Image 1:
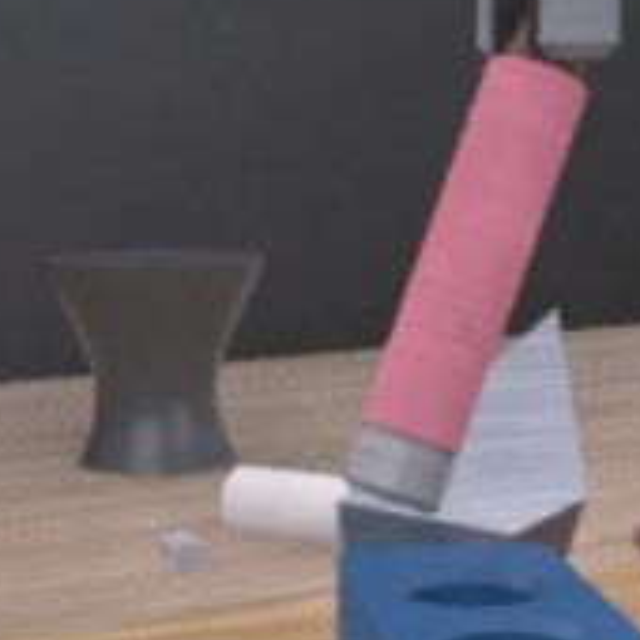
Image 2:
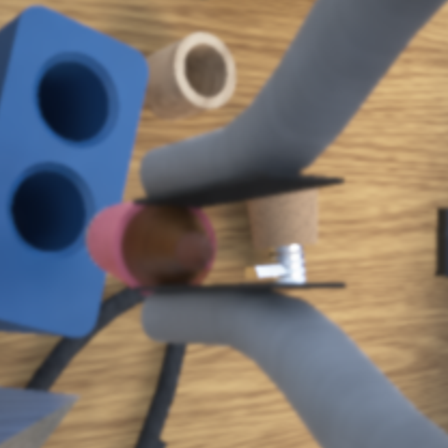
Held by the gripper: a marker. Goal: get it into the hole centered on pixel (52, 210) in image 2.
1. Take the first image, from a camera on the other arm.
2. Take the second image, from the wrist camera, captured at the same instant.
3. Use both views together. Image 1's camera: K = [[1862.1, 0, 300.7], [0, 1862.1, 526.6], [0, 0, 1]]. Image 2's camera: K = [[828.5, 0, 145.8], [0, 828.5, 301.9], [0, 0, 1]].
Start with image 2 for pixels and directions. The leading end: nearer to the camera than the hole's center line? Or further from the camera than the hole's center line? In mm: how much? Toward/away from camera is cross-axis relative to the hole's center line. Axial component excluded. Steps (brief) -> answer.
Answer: Image 2: leading end at (118, 239), hole at (52, 210)
Image 1: leading end at (387, 499), hole at (470, 587)
Let g be the gap along the axis, d the offset away from image 2's camera, and s the offset downward in image 2
s ≈ 8.5 mm
In image 2 it looks 12.0 mm out along the axis: 0.44 g + 0.9 d - 0.05 s = 12.0
In image 1 it looks 11.9 mm out along the axis: 0.97 g - 0.15 d + 0.2 s = 11.9
Solving: g = 11.8 mm, d = 8.1 mm
=> Further, 8.1 mm
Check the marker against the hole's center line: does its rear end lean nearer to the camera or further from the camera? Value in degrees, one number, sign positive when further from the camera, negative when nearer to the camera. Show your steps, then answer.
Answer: Leading end at (118, 239)
50 mm back along its center line: (152, 244)
If it were straight, that would be at (273, 218)
The difference has a component of 106.8 px nearer to the camera
At about 5.2 px/mm, that's 106.8 / 5.2 = 20.5 mm
Its rear end leans asin(20.5 / 50) = 24° that way, so its leading end points further from the camera
=> -24
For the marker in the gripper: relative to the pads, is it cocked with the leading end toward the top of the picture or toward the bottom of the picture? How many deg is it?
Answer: Up, 5°
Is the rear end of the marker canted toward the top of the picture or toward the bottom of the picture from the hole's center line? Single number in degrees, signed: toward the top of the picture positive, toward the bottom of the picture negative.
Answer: -1
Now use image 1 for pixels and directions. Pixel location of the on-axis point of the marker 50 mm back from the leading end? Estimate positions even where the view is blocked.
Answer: (508, 161)
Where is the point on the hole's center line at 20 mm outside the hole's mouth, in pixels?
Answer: (472, 444)
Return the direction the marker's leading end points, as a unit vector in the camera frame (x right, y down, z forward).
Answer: [-0.34, 0.94, -0.02]
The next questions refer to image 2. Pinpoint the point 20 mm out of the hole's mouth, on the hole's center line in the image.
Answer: (96, 200)
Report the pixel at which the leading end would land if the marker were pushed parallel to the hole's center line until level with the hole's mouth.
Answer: (92, 243)
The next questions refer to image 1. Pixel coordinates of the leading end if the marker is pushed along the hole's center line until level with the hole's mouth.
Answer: (387, 582)
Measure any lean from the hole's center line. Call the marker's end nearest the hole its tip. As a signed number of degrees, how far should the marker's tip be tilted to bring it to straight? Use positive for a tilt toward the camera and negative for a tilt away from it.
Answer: -15°
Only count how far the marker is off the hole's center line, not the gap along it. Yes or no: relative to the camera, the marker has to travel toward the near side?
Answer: Yes
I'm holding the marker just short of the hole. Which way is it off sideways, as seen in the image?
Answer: Left.
